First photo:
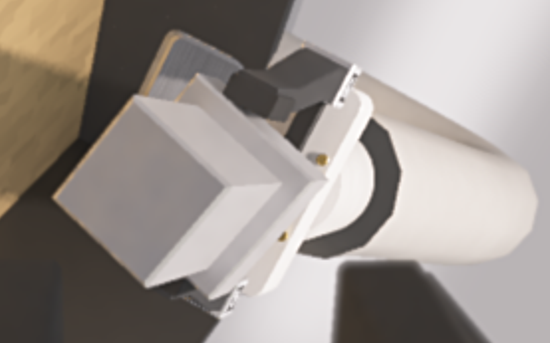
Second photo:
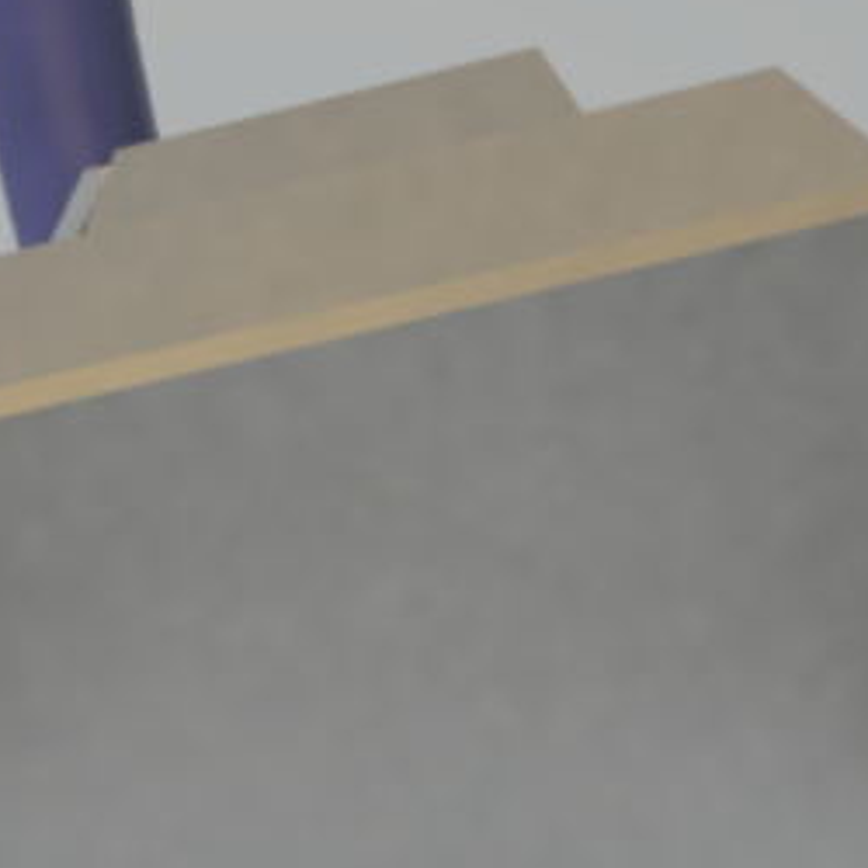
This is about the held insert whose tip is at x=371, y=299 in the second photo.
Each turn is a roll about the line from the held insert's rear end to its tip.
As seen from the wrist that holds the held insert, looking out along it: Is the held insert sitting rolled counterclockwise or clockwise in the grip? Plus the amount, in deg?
13.7 deg counterclockwise

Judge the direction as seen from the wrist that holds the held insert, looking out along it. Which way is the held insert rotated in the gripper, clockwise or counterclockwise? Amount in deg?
13.7 deg counterclockwise
